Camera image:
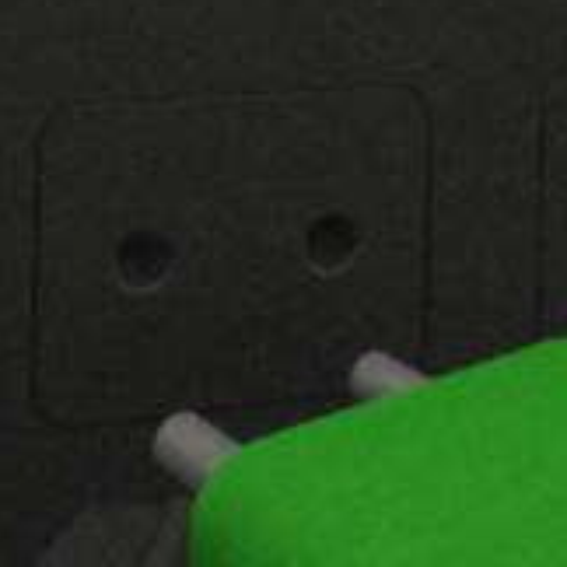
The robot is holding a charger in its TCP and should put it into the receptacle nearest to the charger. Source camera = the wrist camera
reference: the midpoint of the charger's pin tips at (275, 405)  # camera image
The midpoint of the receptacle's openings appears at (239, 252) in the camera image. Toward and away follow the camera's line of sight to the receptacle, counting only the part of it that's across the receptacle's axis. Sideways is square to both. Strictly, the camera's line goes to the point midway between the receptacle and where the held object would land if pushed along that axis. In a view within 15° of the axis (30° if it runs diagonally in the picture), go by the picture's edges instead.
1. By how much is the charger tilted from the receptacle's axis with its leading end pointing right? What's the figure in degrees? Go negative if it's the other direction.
-18
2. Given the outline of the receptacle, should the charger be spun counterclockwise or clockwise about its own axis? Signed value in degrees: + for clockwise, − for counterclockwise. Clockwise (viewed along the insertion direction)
1
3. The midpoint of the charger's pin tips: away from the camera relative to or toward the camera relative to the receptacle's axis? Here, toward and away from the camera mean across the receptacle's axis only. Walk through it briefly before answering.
Leading end at (275, 405), receptacle at (239, 252)
Gap along the axis ≈ 28.7 mm
Pushed straight in, it lands at (217, 291)
Its miss has a component of 21.3 px away from the camera
Scale that way ≈ 9.35 px/mm
Offset = 21.3 / 9.35 = 2.3 mm
Final answer: Away
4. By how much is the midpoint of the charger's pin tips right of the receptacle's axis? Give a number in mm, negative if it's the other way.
-3.7
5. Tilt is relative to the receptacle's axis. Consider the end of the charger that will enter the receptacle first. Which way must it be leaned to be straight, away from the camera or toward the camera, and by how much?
Away from the camera, 10°
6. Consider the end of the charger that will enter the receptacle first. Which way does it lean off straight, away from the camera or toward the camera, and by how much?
Toward the camera, 10°
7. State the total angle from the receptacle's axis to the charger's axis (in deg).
21°
